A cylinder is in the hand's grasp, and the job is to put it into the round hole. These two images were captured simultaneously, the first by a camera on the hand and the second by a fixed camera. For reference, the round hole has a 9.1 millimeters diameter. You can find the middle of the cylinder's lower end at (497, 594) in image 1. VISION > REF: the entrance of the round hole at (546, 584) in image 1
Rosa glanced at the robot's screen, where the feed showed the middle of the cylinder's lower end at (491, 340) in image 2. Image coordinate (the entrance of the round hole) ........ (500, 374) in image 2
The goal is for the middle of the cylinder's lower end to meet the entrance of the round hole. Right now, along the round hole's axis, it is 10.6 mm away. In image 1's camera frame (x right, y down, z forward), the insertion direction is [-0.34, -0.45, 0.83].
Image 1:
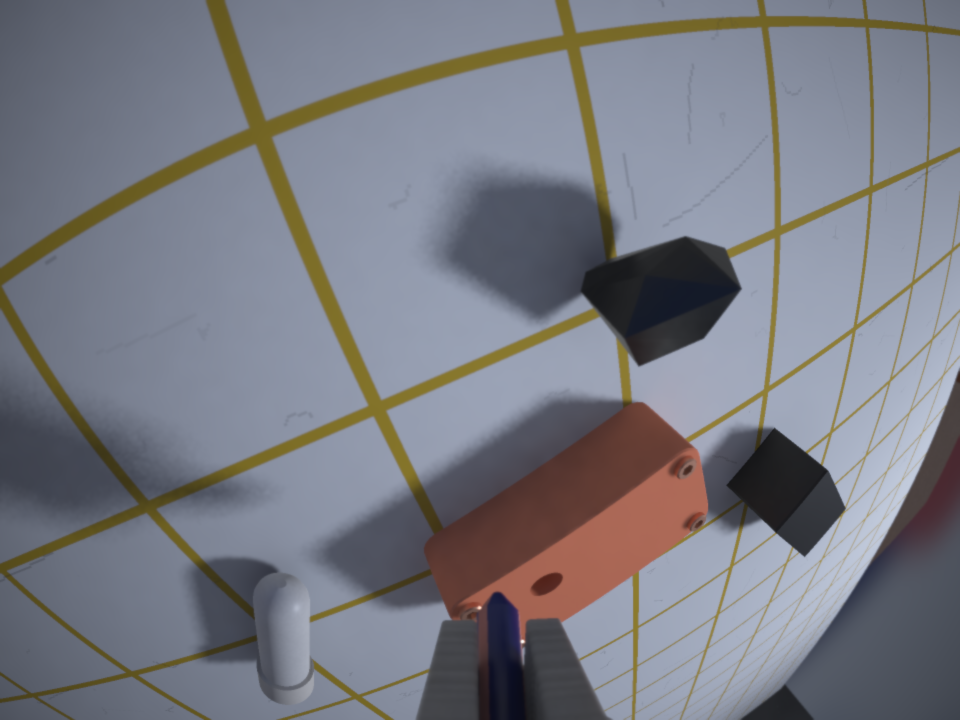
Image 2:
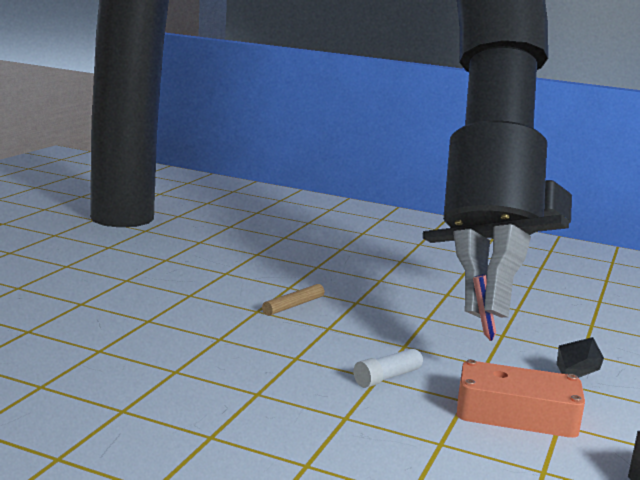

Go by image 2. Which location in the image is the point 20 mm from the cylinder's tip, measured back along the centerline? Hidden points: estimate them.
(485, 310)

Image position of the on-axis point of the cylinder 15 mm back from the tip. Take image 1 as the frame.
(499, 659)

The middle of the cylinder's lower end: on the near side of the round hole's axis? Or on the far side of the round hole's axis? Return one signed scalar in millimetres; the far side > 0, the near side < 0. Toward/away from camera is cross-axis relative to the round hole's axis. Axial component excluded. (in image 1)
-24.6

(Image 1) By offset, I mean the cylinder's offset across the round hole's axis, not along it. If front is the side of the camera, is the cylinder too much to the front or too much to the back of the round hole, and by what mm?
Too much to the front, 24.6 mm.

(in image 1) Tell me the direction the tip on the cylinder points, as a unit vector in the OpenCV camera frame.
[0.00, -0.48, 0.88]

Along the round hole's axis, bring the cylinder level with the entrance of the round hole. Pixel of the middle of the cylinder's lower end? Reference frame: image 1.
(478, 557)

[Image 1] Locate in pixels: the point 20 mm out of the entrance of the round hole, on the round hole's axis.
(584, 646)

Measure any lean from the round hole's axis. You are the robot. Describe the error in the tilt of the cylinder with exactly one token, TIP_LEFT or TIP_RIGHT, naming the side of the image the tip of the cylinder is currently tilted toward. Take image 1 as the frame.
TIP_RIGHT

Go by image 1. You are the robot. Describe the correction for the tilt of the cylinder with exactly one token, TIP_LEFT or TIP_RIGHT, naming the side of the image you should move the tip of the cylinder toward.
TIP_LEFT

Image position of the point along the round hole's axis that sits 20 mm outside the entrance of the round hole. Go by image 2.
(505, 344)

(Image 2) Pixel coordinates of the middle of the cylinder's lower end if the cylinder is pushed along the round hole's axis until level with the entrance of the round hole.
(489, 355)
